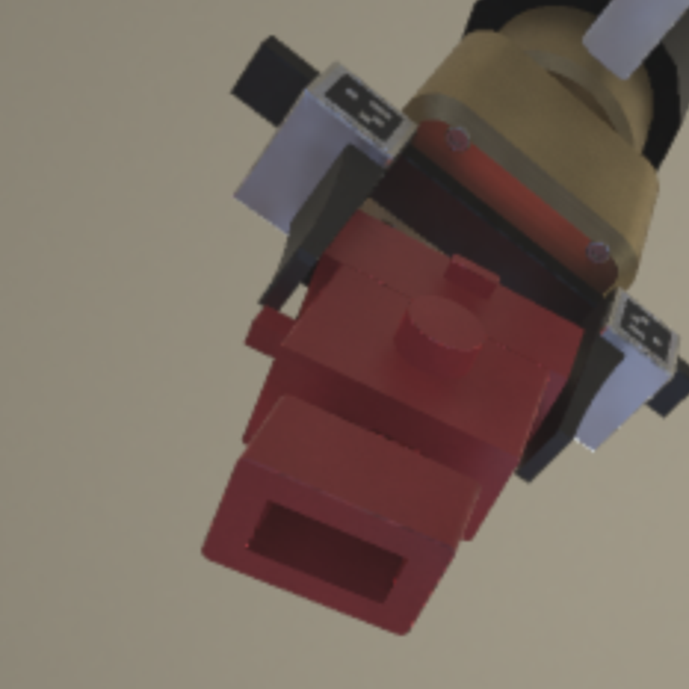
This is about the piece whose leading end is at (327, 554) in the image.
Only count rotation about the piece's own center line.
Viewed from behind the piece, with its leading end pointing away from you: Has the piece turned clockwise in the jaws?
yes
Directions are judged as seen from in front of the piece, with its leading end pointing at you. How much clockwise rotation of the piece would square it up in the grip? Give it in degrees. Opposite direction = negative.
11.1
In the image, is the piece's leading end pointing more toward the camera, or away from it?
toward
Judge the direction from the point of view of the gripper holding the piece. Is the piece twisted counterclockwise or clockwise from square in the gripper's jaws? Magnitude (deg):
clockwise, 11.1°
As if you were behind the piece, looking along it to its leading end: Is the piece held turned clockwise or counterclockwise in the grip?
clockwise
